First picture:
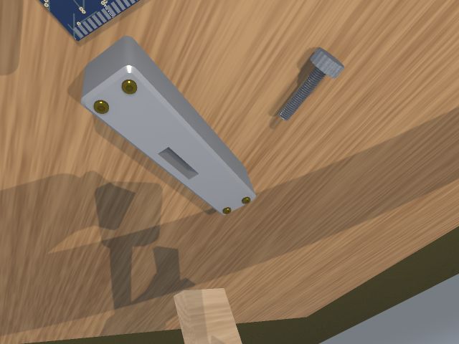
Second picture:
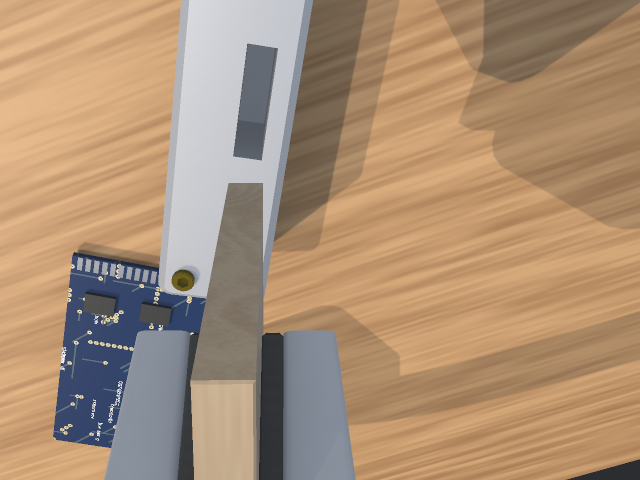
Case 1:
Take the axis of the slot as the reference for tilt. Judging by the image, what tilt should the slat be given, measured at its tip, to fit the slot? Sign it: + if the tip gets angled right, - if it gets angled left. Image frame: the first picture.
6°

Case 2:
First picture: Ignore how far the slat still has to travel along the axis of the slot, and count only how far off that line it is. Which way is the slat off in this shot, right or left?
It's off to the left.

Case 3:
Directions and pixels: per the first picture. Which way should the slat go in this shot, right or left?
It should go right.

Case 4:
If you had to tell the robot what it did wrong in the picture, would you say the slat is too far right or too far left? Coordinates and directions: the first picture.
I'd say it's too far left.

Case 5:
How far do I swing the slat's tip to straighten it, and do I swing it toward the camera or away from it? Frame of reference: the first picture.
9°, away from the camera

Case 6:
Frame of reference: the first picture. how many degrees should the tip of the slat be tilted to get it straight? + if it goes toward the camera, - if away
-9°

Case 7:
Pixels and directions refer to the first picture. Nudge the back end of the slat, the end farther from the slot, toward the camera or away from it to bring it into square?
Toward the camera
